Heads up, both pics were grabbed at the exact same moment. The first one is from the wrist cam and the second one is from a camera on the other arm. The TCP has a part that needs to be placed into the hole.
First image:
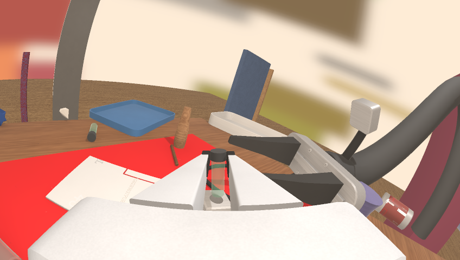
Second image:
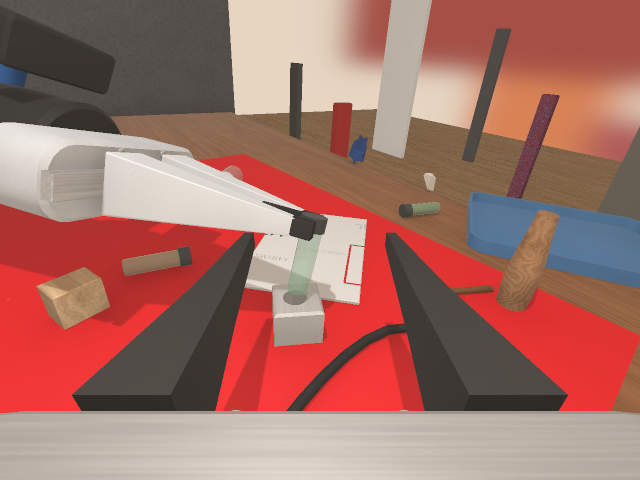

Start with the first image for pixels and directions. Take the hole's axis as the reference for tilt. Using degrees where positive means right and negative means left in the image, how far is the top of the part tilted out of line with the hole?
-16°

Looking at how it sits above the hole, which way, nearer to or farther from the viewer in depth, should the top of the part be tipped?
Toward the viewer

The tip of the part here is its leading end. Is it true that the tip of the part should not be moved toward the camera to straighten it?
Yes

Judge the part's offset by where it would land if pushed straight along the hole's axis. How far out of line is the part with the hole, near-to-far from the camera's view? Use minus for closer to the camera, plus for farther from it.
+1.3 mm

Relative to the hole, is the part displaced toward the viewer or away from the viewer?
Away from the viewer
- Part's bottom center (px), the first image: [217, 194]
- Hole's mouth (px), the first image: [216, 198]
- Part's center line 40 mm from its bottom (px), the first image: [218, 156]
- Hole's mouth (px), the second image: [295, 297]
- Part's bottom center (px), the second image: [297, 291]
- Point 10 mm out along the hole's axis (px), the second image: [295, 283]
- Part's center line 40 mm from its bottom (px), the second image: [312, 225]
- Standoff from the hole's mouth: 0.49 cm
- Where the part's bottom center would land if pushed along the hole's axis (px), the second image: [297, 297]
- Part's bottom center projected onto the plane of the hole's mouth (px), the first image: [216, 198]

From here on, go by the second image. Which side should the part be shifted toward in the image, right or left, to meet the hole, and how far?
Left, 1.2 mm

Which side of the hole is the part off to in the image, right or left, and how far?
Right, 1.2 mm
